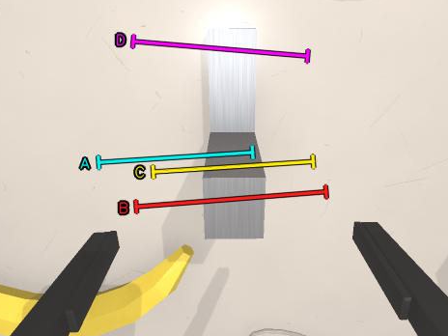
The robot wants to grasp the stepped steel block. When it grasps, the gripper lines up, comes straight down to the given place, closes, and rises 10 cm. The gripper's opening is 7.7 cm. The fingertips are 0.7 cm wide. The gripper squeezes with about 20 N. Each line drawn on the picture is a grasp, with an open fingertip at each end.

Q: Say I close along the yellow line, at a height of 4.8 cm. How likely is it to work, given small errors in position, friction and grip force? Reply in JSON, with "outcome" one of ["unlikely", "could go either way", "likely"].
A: {"outcome": "likely"}
